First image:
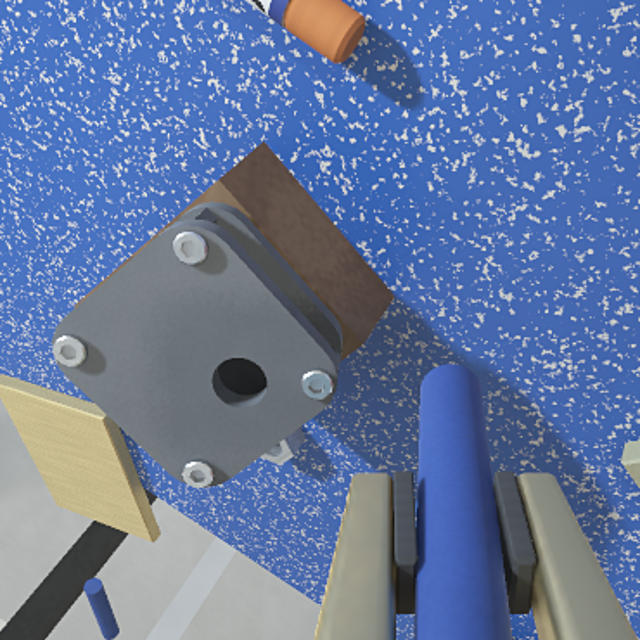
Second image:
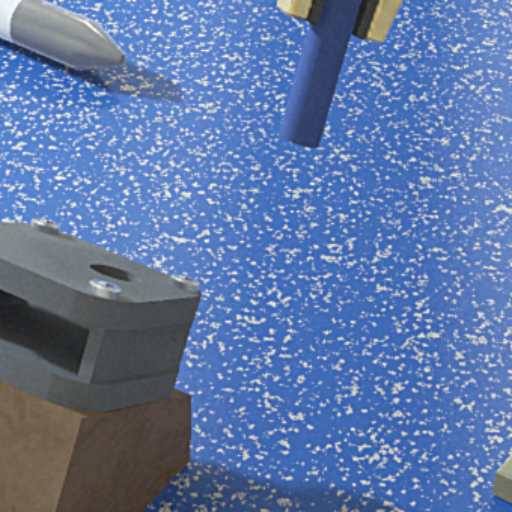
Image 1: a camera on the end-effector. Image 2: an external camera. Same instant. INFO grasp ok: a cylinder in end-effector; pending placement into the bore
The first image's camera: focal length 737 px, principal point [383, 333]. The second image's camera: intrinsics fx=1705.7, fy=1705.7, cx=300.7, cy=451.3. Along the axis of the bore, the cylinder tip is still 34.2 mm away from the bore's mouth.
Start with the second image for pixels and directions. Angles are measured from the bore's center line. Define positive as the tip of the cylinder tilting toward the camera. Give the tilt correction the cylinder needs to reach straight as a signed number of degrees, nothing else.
5
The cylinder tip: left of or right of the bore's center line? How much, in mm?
29.4 mm right
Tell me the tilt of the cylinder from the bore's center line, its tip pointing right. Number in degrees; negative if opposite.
1
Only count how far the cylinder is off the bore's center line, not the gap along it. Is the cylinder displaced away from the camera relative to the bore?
Yes
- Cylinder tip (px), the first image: [450, 391]
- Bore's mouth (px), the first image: [239, 383]
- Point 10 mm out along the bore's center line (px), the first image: [230, 405]
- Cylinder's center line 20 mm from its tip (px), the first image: [454, 468]
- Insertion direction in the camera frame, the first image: [0.00, -0.36, 0.93]
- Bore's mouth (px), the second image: [115, 273]
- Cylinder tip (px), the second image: [298, 141]
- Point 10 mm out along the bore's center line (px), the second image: [128, 227]
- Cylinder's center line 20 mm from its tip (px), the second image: [323, 52]
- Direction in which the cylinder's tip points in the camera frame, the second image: [-0.27, 0.90, 0.35]
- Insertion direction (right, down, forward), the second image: [-0.30, 0.92, 0.26]
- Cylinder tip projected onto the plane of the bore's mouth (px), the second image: [253, 287]
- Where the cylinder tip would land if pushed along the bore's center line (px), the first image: [435, 315]
